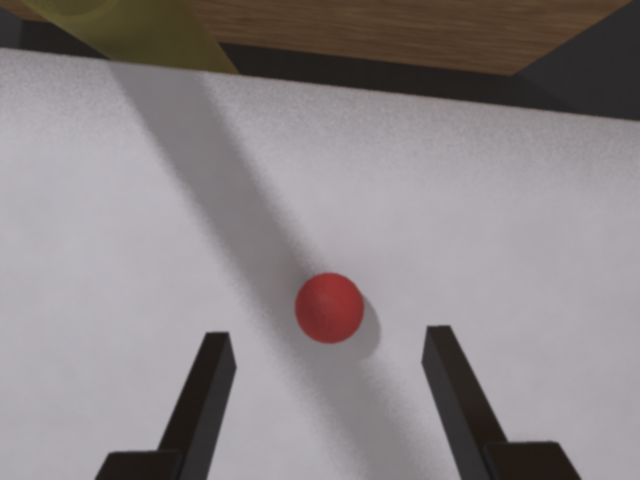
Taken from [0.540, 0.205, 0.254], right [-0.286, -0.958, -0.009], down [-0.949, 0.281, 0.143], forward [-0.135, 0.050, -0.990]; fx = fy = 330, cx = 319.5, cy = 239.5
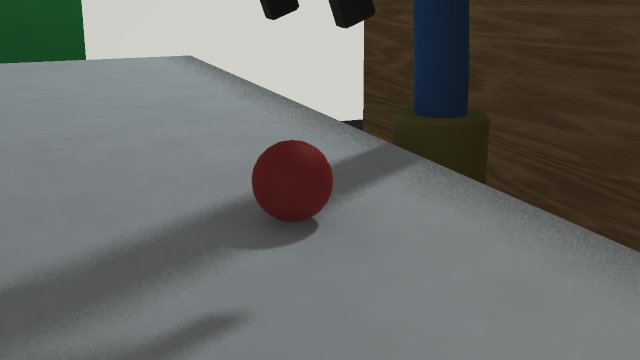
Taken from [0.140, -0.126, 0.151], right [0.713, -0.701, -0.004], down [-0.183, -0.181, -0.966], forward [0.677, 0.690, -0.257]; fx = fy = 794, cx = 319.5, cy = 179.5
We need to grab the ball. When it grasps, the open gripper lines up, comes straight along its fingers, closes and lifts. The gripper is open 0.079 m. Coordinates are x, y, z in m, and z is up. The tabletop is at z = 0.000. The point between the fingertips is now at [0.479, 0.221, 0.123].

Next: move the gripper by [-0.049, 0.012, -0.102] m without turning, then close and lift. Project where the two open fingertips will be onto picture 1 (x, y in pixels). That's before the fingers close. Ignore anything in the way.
[276, 347] and [382, 344]

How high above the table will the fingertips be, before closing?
0.021 m

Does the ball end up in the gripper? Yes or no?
No
